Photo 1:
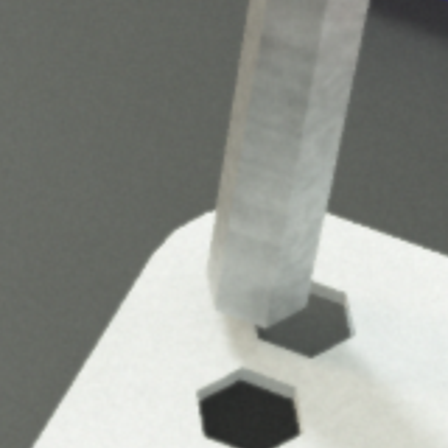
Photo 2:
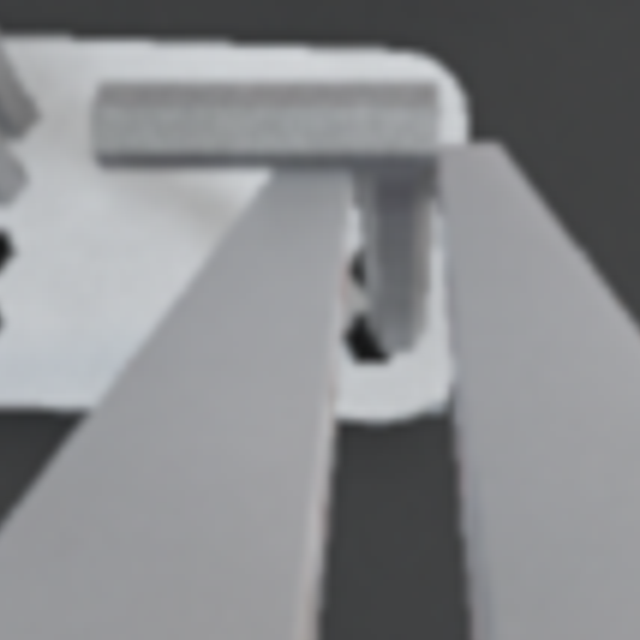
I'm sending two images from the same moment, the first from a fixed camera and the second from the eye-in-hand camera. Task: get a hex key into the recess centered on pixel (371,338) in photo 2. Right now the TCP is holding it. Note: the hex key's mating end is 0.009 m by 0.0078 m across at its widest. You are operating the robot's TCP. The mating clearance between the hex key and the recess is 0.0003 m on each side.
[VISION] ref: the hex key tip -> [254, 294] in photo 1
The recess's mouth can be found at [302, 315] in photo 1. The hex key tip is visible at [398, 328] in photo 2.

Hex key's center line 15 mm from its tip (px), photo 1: [279, 162]
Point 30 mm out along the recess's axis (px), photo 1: [349, 50]
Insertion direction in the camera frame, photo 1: [-0.08, 0.69, 0.72]
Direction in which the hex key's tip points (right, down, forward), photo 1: [-0.10, 0.72, 0.69]
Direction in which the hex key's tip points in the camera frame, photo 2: [-0.01, 0.43, 0.90]
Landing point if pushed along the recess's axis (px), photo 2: [397, 331]
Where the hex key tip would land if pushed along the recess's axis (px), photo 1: [252, 309]

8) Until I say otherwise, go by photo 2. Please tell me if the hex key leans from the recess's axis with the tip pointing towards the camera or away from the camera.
Away

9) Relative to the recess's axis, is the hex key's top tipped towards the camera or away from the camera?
Towards

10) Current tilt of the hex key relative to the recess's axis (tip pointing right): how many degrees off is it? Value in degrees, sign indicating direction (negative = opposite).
1

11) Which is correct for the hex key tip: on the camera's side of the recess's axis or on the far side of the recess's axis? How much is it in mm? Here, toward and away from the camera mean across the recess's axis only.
1 mm to the far side

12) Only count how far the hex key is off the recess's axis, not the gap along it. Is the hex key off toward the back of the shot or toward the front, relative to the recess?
Toward the back

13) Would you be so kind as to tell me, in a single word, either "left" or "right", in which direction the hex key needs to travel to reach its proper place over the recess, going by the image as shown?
left

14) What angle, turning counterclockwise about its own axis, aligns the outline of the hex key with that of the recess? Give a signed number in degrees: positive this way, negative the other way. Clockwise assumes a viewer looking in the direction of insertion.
-2

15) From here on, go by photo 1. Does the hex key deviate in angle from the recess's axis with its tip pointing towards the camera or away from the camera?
Towards

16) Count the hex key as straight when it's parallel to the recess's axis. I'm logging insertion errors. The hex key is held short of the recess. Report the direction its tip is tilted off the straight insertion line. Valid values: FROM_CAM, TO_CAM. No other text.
TO_CAM

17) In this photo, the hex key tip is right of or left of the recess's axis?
Left
